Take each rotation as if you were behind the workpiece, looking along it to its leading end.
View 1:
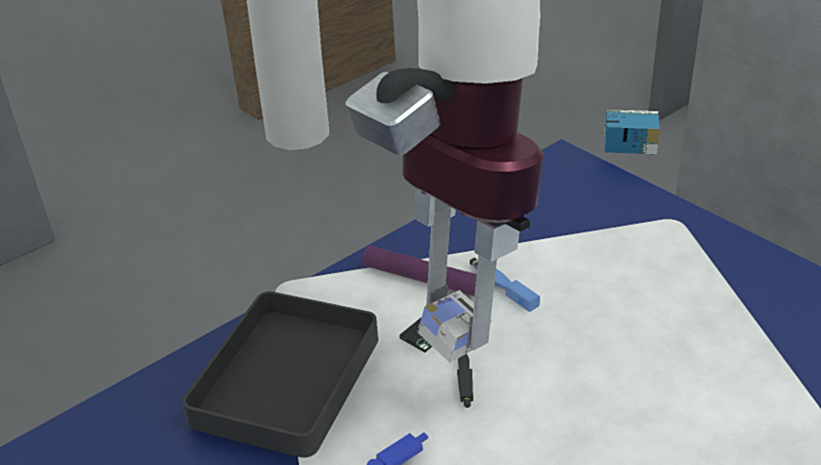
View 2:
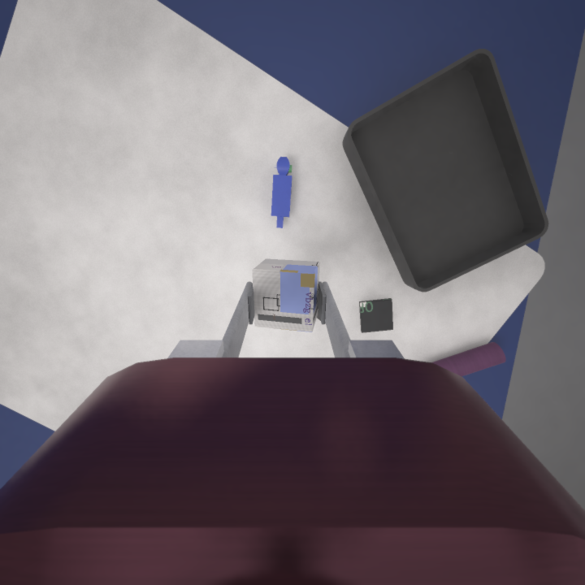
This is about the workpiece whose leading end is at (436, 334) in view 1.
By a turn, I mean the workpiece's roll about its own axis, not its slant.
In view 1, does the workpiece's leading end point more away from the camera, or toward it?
toward
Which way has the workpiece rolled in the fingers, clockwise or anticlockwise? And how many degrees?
anticlockwise, 12°
